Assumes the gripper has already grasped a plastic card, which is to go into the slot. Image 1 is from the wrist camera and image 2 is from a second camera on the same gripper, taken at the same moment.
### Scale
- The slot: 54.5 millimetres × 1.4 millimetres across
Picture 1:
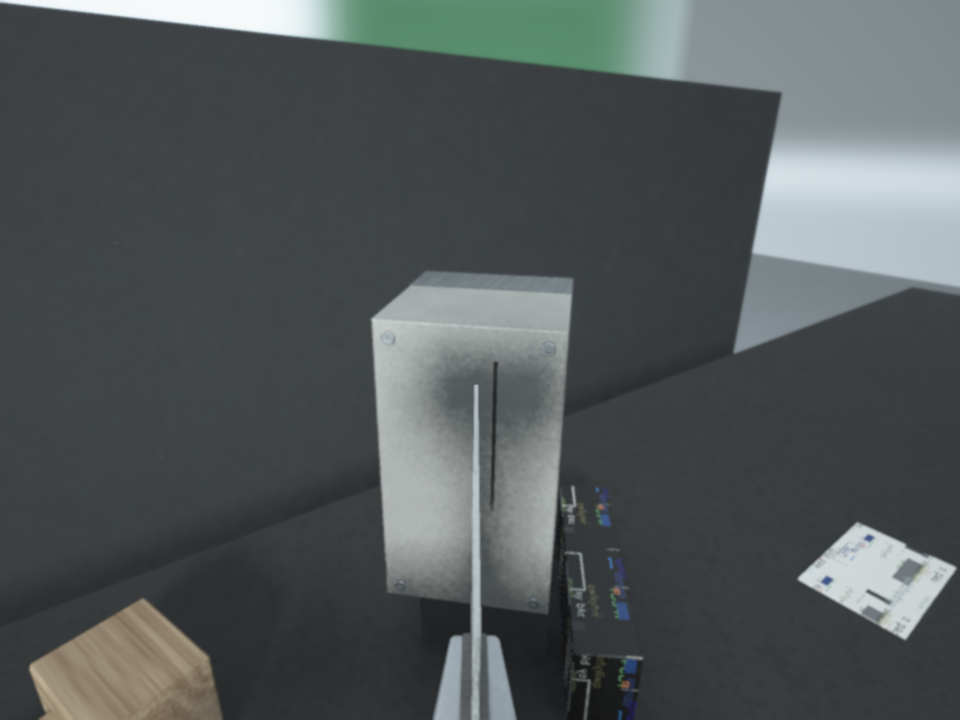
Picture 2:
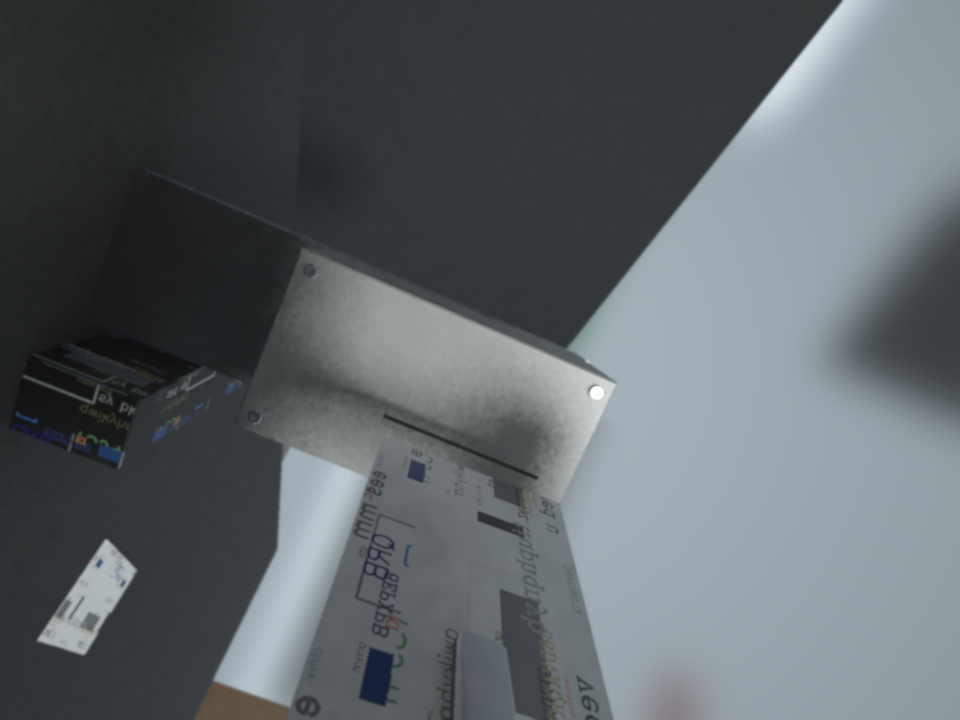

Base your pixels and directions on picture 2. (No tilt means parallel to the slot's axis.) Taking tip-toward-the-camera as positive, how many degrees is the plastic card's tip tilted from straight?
10.0 degrees
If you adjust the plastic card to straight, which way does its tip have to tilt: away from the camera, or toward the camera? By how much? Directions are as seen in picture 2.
Away from the camera, 10.0 degrees
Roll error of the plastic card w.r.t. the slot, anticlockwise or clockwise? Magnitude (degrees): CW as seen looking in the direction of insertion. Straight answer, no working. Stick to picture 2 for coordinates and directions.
0.0°
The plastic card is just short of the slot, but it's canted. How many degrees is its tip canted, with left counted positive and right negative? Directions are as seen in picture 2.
-2.0°
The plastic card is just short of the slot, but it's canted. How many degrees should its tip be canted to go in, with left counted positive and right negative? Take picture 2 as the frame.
+2.0°
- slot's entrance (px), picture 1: (493, 439)
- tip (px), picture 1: (474, 474)
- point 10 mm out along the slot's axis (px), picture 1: (489, 455)
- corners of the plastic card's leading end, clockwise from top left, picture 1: (474, 389), (477, 389), (475, 550), (472, 550)
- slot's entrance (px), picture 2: (461, 447)
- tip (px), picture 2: (472, 471)
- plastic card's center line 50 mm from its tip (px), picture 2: (471, 598)
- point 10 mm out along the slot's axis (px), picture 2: (461, 457)
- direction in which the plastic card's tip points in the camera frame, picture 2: [-0.01, -0.32, 0.95]
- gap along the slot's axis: 24.8 mm
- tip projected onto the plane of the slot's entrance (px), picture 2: (471, 445)
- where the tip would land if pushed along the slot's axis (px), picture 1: (488, 432)
